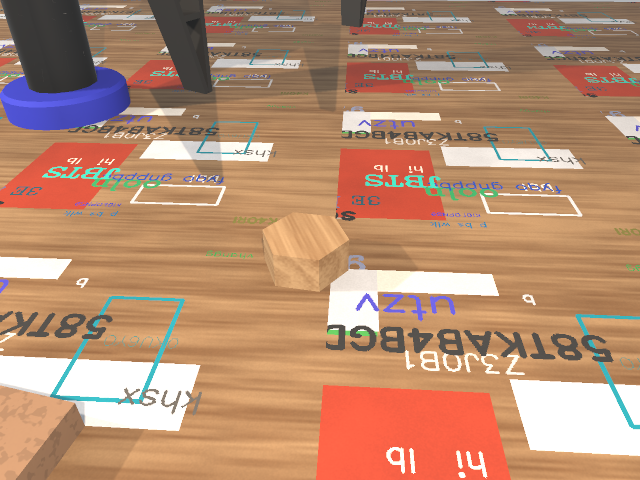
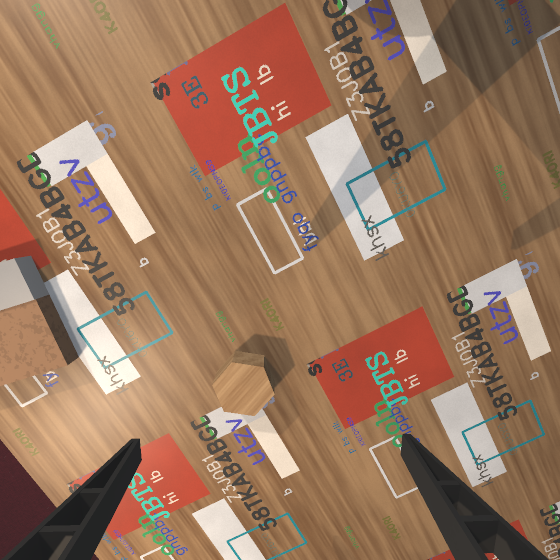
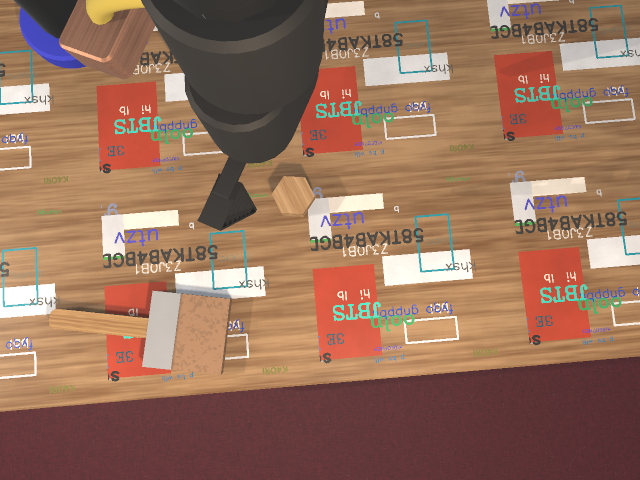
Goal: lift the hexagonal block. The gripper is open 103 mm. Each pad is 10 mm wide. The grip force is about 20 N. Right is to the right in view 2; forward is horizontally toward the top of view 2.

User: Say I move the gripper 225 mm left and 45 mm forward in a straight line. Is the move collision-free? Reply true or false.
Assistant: true
